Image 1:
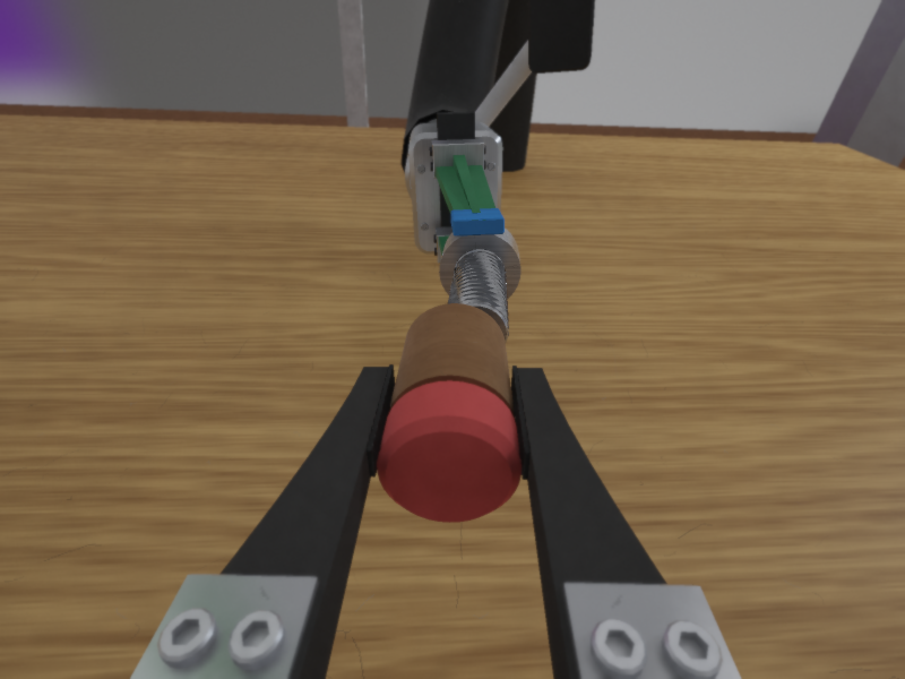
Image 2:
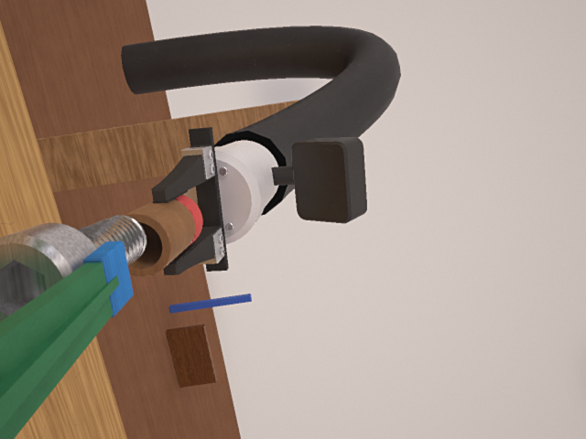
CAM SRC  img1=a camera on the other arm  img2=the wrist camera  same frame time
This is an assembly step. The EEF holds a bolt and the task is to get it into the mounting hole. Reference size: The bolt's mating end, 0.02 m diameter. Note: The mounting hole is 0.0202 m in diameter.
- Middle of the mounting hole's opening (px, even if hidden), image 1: [455, 348]
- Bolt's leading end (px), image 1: [475, 333]
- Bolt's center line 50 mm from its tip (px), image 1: [480, 269]
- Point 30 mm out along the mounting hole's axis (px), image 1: [457, 301]
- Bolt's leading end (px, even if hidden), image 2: [123, 238]
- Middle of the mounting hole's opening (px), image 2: [138, 245]
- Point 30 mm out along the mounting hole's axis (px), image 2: [104, 269]
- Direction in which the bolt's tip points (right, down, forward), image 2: [0.10, -0.18, 0.98]
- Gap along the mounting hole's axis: 10.3 mm
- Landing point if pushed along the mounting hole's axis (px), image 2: [134, 232]
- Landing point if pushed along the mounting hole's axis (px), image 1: [476, 351]
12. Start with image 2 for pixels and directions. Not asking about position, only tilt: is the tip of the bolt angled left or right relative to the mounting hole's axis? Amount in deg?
0 deg
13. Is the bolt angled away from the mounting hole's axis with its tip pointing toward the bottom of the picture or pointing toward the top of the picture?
Down
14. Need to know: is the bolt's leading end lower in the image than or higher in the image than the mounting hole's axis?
Higher
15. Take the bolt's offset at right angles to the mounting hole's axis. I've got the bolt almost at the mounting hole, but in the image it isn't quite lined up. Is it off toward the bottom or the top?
top
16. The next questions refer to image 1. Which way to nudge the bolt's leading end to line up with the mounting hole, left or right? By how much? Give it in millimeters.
Left, 5.8 mm
